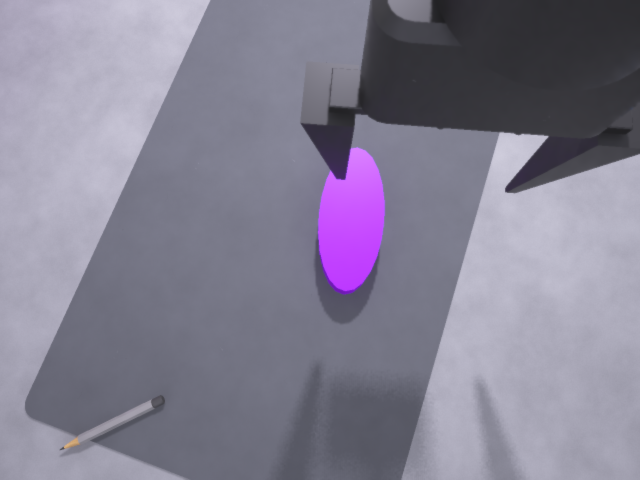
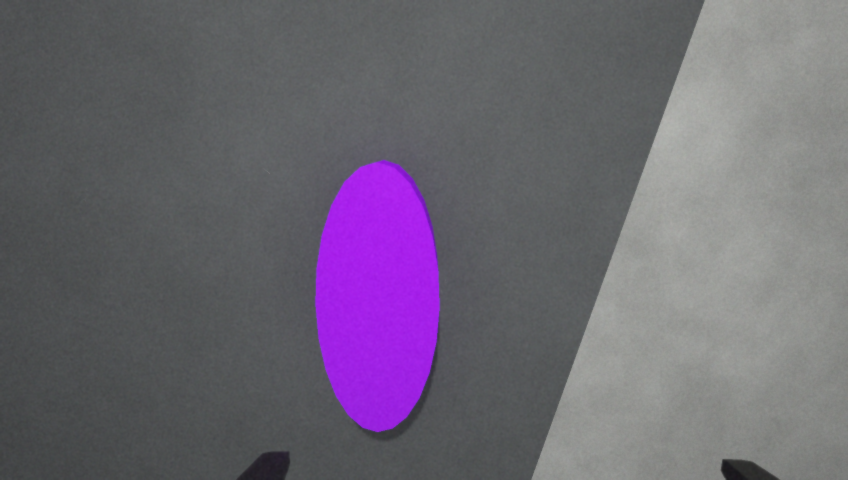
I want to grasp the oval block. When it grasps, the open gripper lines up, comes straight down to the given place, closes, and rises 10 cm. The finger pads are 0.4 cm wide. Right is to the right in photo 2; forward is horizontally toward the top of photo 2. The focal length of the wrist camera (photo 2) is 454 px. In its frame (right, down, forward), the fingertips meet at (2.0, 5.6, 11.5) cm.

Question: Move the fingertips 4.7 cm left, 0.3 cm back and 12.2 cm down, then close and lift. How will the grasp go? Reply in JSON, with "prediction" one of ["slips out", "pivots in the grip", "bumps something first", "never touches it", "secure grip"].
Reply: {"prediction": "secure grip"}

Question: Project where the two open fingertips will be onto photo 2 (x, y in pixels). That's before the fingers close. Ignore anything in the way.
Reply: (271, 303) and (481, 306)

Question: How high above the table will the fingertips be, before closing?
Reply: 1.3 cm

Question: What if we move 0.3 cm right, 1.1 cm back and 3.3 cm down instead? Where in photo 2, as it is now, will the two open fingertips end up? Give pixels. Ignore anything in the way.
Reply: (331, 418) and (663, 423)

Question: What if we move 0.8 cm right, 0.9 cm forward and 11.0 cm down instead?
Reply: (373, 289) and (598, 292)

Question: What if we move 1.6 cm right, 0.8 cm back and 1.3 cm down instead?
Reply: (362, 450) and (747, 457)

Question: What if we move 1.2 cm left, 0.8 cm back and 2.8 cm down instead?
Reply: (279, 420) and (623, 425)

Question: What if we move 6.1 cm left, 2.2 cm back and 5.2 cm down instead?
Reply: (173, 413) and (462, 418)
